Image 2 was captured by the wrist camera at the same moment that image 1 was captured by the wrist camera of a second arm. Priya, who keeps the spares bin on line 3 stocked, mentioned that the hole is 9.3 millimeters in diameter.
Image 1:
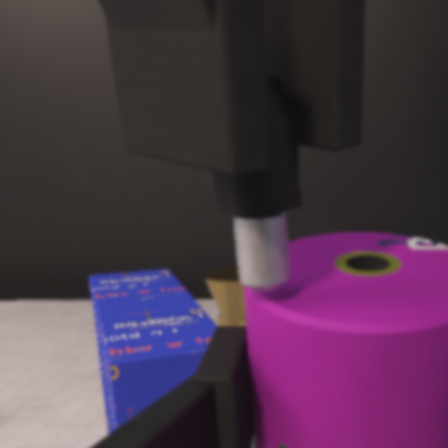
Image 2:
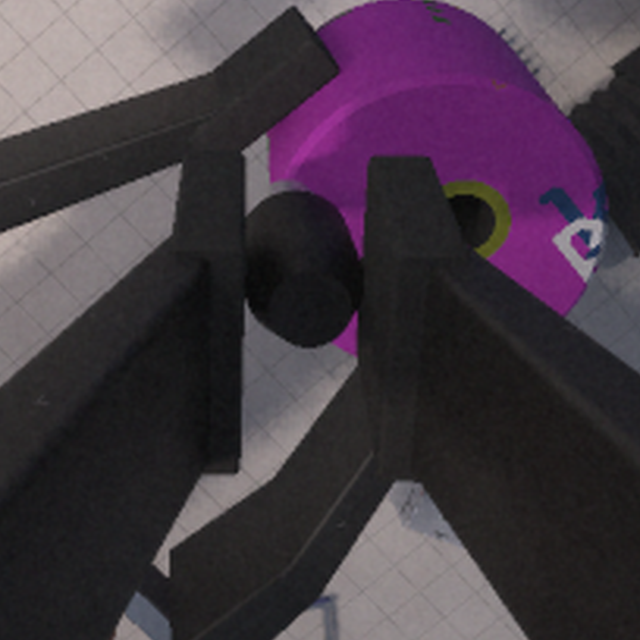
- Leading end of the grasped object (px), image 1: x=265, y=285
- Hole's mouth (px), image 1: x=367, y=263
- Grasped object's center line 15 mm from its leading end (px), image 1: x=258, y=200
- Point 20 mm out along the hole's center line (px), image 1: x=371, y=164
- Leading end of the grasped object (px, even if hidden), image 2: x=285, y=206
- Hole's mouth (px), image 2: x=463, y=223
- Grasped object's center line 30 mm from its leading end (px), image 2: x=306, y=294
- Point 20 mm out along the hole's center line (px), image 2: x=492, y=292
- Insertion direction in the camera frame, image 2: [0.05, -0.34, 0.94]
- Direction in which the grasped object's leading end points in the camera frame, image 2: [0.00, -0.26, 0.97]
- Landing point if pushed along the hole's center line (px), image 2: x=284, y=198
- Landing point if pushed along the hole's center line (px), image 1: x=266, y=299
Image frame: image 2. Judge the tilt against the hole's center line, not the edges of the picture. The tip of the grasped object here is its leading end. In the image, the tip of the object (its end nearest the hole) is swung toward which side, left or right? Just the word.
left
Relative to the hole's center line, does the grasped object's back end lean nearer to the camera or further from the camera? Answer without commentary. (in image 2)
Nearer
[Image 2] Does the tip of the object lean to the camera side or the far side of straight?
It leans to the far side, by 4°.
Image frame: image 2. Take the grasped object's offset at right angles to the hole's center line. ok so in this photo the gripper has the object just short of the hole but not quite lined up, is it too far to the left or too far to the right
too far to the left
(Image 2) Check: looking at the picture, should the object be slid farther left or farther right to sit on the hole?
Farther right
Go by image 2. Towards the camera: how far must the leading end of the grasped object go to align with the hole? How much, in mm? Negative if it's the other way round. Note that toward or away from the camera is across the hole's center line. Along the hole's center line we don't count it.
-10
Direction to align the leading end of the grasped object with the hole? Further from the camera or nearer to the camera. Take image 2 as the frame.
Further
